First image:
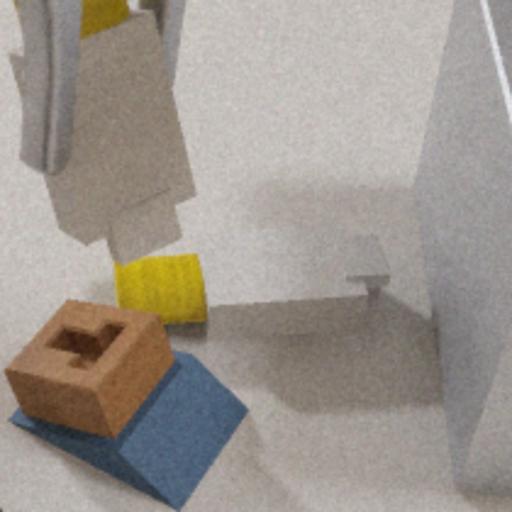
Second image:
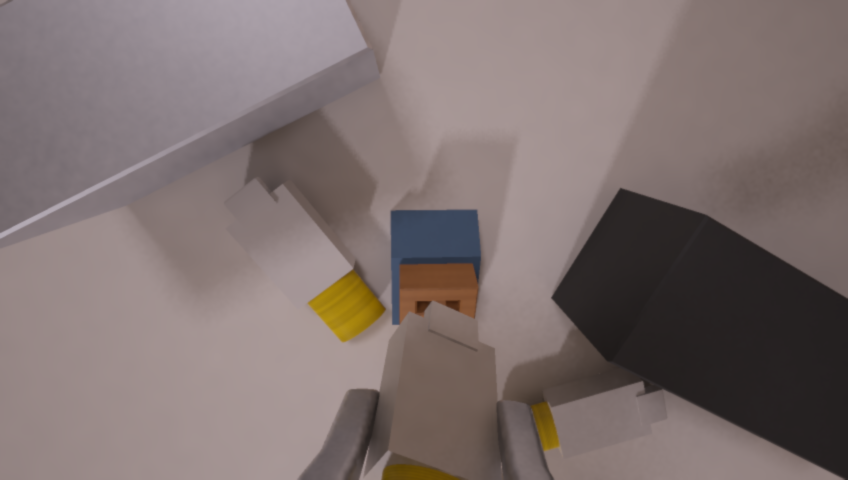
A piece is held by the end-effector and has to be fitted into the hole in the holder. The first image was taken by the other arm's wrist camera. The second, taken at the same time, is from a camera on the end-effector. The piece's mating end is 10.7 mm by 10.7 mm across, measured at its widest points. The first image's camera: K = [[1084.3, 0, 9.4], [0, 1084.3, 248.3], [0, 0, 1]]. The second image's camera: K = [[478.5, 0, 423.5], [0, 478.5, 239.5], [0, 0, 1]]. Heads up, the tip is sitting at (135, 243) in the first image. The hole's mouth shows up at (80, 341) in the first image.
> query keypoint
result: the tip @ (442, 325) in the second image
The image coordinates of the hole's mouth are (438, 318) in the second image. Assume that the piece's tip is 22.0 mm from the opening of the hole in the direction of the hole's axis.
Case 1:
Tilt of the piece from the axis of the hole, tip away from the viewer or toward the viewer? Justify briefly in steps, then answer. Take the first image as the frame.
If it were straight, the piece would be seen about 58° from end-on
It's seen about 66° from end-on
Its rear end leans 66 - 58 = 8° away from the viewer, so its tip points toward the viewer
=> Toward
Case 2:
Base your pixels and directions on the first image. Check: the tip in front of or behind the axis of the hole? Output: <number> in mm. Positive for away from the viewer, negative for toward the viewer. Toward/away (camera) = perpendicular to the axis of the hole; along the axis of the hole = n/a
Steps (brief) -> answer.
The first image: tip at (135, 243), hole at (80, 341)
The second image: tip at (442, 325), hole at (438, 318)
Let g be the gap along the axis, d the offset away from the first image's camera, and s the offset to the right in the first image
s ≈ 14.1 mm
In the first image it looks 10.5 mm out along the axis: 0.81 g + 0.58 d - 0.03 s = 10.5
In the second image it looks 0.8 mm across the axis (right is positive): -0.79 d - 0.62 s = 0.8
Solving: g = 22.1 mm, d = -12.1 mm
=> -12.1
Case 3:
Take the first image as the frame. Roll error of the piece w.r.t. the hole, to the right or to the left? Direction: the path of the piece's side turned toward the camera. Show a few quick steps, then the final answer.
Across its tip, its midline runs from (107, 256) to (163, 230)
Matched to the hole, that would run from (116, 259) to (153, 228)
So it's rolled about 26° to the left
=> Left
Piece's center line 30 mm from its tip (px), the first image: (86, 57)
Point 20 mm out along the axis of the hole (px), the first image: (42, 248)
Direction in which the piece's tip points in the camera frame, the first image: [0.28, 0.88, 0.39]
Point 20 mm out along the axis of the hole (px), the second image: (445, 377)
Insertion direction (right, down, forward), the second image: [-0.06, -0.55, 0.83]
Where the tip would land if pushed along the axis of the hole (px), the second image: (434, 263)
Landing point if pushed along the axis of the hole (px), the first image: (174, 351)
